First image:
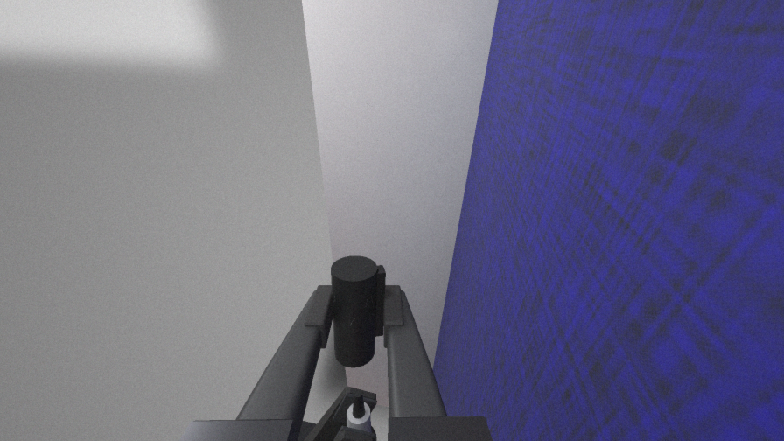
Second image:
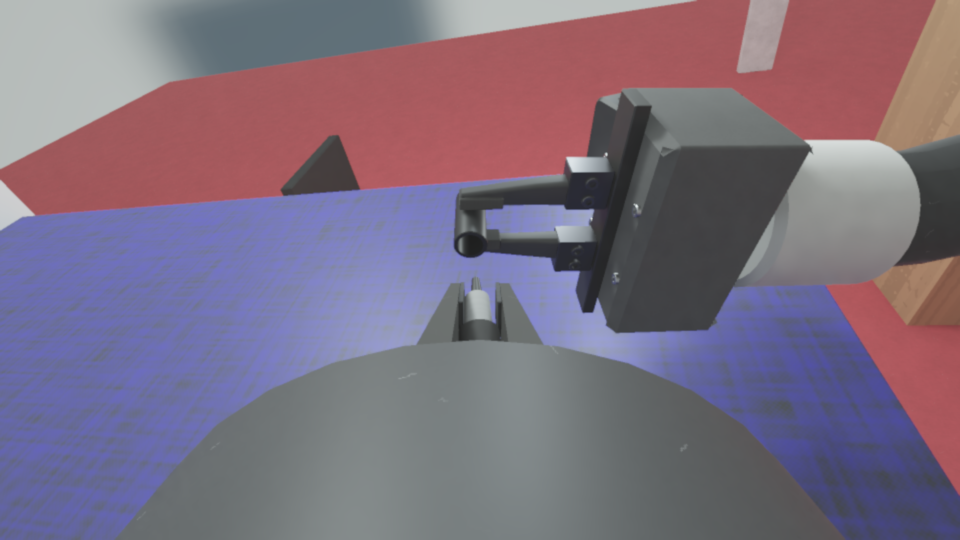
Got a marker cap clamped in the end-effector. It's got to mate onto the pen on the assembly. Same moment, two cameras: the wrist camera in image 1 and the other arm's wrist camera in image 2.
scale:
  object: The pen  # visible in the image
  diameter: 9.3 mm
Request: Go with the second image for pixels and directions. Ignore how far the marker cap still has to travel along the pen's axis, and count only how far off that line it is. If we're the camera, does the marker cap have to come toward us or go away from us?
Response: away from us

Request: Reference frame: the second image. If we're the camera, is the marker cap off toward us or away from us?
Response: toward us

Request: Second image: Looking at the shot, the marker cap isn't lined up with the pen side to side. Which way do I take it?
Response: Right

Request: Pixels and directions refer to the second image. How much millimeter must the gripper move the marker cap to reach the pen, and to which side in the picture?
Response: 1.2 mm to the right

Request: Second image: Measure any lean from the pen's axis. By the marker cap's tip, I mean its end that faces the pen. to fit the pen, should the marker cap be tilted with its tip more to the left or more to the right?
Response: right
